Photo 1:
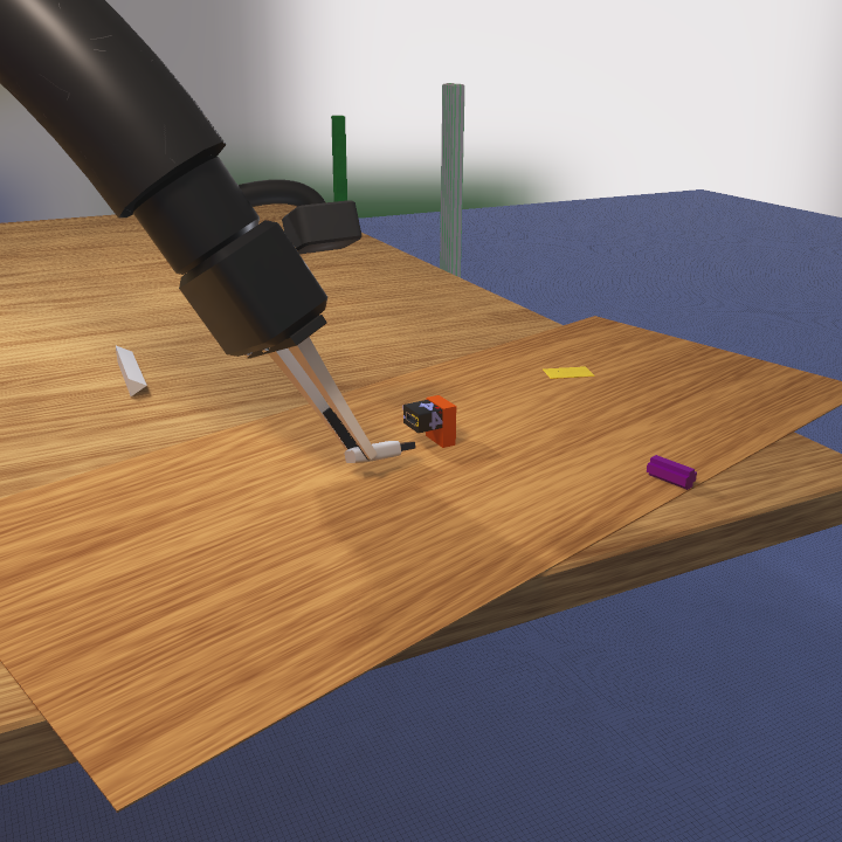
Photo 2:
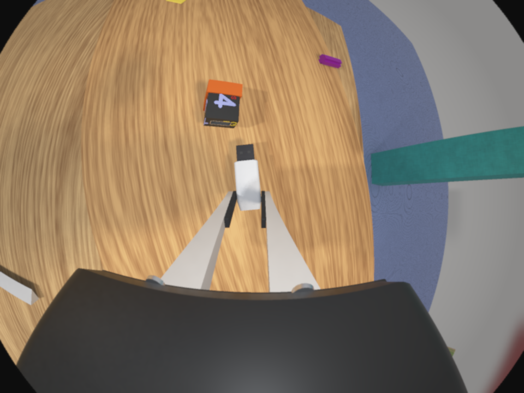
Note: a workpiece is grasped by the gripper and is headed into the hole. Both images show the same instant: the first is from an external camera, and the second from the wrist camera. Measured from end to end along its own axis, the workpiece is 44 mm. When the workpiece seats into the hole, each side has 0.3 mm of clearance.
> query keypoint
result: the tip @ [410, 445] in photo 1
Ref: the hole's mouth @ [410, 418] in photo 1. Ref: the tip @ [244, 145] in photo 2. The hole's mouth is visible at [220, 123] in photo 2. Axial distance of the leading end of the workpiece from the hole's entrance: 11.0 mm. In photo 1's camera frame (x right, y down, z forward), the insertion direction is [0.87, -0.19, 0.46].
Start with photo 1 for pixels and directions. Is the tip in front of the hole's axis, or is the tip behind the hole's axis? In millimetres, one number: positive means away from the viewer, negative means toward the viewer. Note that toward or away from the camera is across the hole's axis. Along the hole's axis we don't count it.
-13

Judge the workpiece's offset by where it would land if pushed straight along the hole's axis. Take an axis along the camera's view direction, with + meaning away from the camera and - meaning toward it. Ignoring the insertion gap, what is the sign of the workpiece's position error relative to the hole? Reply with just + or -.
-

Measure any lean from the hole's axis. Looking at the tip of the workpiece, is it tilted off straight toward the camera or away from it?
Away

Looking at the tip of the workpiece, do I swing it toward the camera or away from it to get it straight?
Toward

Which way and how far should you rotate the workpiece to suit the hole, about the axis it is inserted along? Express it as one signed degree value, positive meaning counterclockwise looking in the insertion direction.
-22°

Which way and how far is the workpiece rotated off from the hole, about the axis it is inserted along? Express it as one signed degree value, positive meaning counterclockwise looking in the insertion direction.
+22°

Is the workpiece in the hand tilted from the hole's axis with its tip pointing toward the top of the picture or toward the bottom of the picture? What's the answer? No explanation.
down
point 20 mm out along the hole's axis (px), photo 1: [383, 424]
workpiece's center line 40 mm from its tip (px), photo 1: [356, 455]
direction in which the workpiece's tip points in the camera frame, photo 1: [0.83, -0.15, 0.55]
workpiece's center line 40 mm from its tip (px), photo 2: [249, 203]
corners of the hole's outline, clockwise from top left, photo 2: [211, 120], [230, 122], [229, 125], [210, 123]
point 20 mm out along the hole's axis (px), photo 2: [218, 153]
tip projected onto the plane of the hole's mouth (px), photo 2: [245, 130]
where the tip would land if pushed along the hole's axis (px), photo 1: [425, 441]

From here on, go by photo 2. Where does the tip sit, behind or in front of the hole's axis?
behind

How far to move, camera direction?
13 mm toward the camera.

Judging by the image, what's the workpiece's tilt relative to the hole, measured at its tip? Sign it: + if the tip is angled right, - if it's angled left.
-5°

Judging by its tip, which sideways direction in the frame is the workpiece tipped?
Left
